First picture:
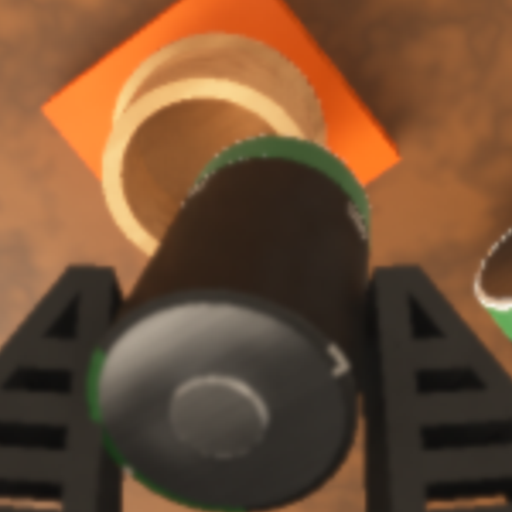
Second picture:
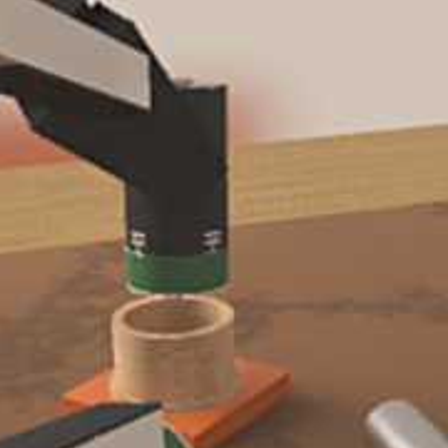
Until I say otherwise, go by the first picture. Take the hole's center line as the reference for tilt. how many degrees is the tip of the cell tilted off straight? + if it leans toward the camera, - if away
-2°
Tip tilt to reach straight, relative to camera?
2° toward the camera.
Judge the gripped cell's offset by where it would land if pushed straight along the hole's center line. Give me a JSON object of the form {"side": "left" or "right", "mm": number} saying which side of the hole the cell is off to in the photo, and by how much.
{"side": "right", "mm": 11.4}
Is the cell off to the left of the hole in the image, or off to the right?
It's off to the right.
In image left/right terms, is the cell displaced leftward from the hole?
No
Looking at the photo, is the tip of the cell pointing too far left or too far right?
It's pointing too far right.
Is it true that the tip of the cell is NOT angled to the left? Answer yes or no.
yes
